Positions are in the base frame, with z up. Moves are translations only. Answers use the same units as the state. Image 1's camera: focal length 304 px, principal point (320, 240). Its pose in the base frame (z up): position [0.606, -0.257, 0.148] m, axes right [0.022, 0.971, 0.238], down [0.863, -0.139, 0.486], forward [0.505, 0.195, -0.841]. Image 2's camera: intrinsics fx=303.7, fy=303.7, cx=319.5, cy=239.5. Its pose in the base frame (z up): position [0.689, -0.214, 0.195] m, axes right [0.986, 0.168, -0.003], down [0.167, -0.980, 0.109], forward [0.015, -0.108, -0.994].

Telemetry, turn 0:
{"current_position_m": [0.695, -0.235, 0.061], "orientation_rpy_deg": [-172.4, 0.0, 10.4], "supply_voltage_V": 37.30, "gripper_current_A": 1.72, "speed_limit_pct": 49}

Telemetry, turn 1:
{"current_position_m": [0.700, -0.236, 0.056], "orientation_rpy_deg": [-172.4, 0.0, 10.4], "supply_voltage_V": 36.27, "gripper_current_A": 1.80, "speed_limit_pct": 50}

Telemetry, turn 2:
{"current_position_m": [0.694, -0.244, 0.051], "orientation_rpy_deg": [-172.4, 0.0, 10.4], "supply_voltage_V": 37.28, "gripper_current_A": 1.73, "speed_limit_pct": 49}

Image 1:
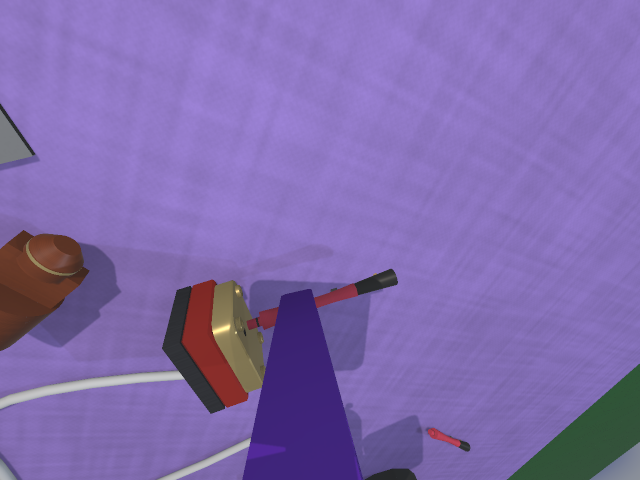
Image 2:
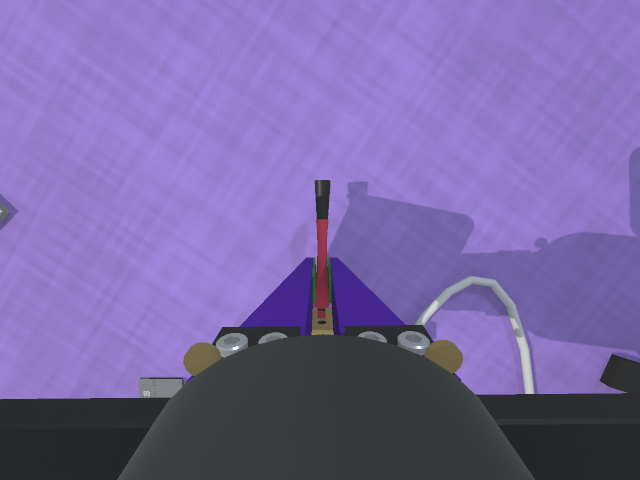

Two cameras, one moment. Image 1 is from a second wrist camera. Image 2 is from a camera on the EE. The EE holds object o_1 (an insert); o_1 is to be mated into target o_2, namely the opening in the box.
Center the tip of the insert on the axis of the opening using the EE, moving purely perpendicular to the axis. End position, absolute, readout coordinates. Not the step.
[0.694, -0.244, 0.053]
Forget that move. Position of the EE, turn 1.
[0.700, -0.236, 0.056]
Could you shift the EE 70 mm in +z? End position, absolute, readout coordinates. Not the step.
[0.694, -0.244, 0.121]
